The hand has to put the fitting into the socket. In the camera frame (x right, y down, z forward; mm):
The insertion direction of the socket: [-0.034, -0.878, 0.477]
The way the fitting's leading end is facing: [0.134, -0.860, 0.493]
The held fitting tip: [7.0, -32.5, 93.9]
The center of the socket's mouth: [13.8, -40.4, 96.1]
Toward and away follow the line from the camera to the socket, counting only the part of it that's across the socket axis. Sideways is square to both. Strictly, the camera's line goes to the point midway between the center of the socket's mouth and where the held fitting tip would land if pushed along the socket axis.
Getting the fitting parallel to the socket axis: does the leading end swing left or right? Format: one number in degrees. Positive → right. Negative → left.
-9
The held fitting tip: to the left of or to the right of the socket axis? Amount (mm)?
Left, 7.3 mm
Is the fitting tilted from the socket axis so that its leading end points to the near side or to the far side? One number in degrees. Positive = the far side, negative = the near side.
3
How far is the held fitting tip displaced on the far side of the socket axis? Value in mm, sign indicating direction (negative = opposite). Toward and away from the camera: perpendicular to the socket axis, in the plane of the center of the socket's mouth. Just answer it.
0.4
